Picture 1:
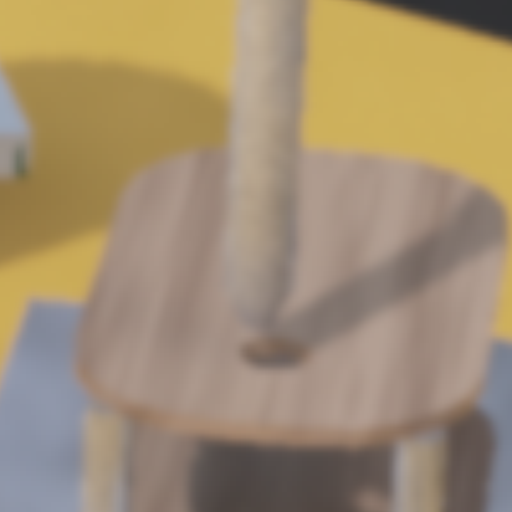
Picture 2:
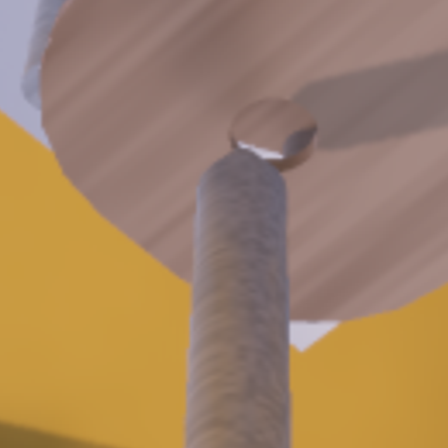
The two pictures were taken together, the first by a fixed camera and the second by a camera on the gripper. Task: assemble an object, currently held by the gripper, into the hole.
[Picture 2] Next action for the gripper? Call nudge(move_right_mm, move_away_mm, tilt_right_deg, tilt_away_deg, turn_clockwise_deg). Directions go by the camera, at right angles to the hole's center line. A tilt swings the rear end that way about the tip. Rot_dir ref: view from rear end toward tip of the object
nudge(2.6, 0.1, 0, 0, 0)
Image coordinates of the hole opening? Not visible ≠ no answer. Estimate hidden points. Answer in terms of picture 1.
(275, 353)
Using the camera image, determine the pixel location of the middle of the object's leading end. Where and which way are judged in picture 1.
(257, 324)
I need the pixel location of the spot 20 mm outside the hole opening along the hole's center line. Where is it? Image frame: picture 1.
(284, 175)
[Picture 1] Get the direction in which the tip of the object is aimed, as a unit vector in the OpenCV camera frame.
[-0.05, 0.95, 0.30]
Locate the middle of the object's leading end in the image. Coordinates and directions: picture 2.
(242, 161)
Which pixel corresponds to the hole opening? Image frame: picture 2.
(273, 135)
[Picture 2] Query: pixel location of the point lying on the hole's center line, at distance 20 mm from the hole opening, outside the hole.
(274, 285)
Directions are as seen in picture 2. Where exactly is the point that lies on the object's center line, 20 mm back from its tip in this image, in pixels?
(239, 317)
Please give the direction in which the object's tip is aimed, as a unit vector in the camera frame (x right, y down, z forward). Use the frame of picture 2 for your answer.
[0.03, -0.53, 0.85]
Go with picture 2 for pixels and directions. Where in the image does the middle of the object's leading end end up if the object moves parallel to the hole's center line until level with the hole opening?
(243, 134)
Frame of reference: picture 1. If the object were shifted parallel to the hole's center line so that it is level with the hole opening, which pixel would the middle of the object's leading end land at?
(255, 359)
